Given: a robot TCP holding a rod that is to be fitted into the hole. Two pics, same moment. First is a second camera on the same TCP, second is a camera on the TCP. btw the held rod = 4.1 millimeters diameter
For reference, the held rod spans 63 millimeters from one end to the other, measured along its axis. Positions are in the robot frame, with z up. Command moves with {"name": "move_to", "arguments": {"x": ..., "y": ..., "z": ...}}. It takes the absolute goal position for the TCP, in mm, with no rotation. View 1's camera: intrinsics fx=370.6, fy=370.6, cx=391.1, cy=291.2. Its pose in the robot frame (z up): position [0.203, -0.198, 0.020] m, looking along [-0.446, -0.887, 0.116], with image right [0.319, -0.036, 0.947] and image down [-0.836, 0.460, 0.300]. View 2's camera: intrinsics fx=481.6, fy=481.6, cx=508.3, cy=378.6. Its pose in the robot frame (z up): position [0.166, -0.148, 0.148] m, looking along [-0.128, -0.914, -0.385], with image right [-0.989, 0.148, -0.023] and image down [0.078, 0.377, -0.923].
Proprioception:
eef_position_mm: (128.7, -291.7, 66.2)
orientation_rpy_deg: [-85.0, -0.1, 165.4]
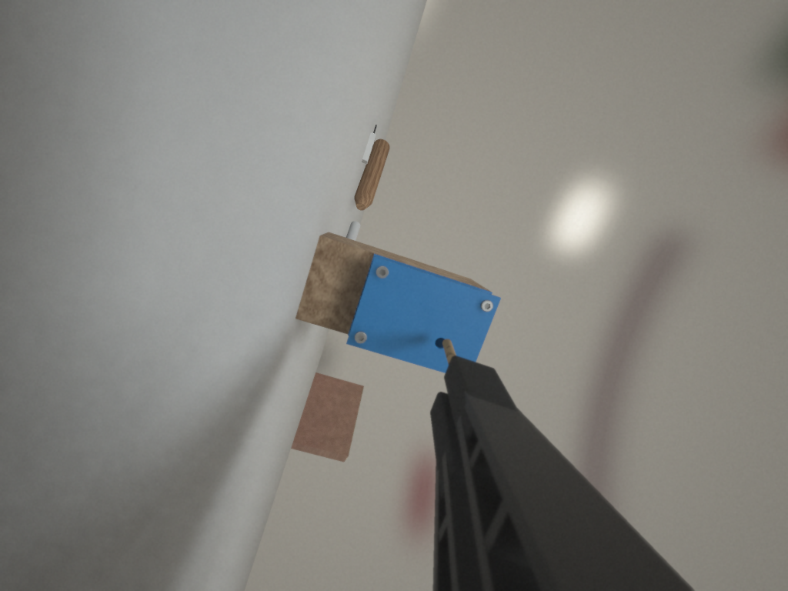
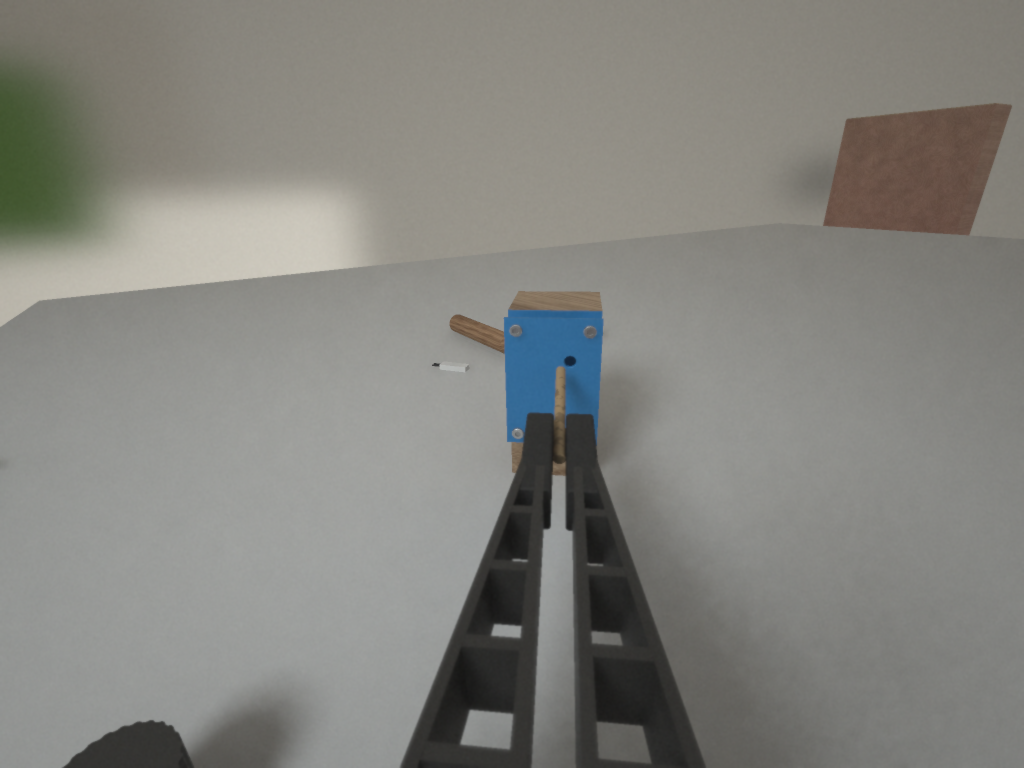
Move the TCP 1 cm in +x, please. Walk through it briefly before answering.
Now at (128.7, -291.7, 66.2)
Move by (10.0, 0.0, 0.0)
x: 128.7 + 10.0 = 138.7
y: -291.7 + 0.0 = -291.7
z: 66.2 + 0.0 = 66.2
Answer: {"name": "move_to", "arguments": {"x": 138.7, "y": -291.7, "z": 66.2}}
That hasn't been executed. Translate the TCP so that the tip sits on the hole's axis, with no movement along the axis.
{"name": "move_to", "arguments": {"x": 125.1, "y": -290.6, "z": 66.5}}
